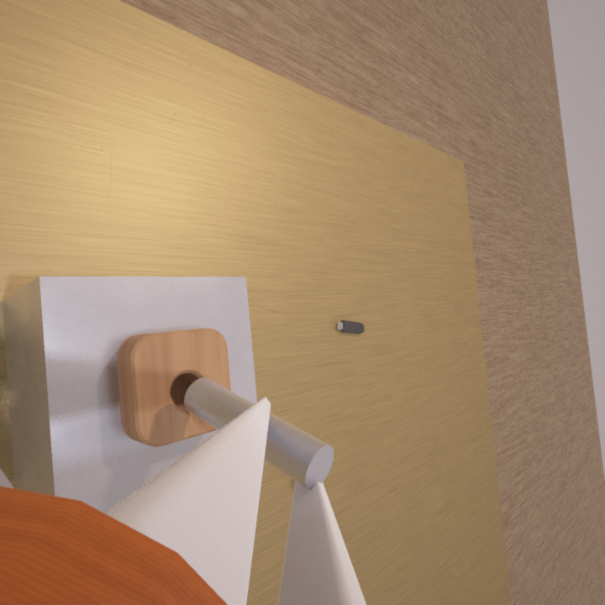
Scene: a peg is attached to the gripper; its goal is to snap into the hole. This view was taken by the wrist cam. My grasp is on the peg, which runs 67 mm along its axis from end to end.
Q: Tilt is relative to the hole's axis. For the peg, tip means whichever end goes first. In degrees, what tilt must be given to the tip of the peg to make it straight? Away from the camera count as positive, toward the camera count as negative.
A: +13°
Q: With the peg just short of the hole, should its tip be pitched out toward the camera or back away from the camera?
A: Back away from the camera
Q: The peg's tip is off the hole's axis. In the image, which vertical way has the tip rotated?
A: Up
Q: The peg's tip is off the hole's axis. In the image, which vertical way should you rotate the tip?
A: Down
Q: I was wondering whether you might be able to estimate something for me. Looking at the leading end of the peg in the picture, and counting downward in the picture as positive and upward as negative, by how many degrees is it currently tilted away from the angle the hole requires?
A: -16°
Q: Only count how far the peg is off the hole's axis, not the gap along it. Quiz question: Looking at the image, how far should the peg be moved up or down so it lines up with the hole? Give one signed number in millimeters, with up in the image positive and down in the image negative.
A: +1.1 mm
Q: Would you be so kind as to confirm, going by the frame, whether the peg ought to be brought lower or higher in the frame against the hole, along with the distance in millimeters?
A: Higher, 1.1 mm
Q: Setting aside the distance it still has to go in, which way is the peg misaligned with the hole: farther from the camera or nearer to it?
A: Nearer
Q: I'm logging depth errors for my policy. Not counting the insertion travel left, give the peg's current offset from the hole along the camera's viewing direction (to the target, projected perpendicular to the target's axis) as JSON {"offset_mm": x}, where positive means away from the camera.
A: {"offset_mm": -1.4}
